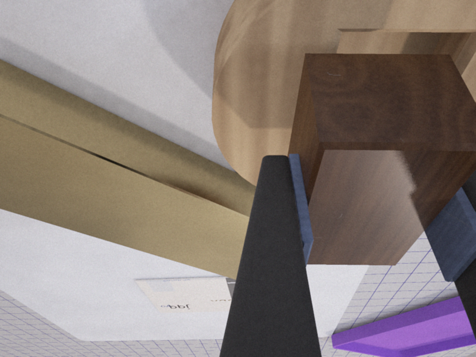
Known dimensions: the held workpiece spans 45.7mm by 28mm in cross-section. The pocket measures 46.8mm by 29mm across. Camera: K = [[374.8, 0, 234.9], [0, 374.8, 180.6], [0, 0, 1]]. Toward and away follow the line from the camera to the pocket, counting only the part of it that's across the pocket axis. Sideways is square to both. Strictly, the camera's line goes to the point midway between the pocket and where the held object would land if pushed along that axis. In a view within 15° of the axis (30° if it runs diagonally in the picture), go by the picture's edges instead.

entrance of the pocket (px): (376, 115)
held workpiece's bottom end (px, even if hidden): (348, 132)
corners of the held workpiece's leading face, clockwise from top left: (308, 54), (441, 55), (374, 185), (284, 184)
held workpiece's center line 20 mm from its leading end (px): (363, 200)
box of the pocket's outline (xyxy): [308, 36, 475, 169]
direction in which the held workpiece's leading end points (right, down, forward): [0.01, -0.81, 0.59]
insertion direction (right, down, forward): [0.00, -0.80, 0.59]
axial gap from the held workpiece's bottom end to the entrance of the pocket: 10.5 mm
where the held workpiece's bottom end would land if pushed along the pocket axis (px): (340, 103)
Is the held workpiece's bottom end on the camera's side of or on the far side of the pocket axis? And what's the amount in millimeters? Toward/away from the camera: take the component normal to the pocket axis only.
camera's side, 8.4 mm
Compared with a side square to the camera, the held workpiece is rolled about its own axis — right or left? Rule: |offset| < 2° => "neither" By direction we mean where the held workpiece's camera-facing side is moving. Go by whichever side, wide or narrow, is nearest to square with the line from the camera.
right
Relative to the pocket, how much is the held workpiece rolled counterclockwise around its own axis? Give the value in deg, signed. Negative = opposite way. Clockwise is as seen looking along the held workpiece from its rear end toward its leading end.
0
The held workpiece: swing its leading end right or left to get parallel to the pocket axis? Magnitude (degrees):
left, 1°
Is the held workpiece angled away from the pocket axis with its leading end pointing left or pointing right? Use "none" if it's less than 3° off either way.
none
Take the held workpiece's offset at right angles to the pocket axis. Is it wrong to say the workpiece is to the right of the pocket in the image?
Yes
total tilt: 1°
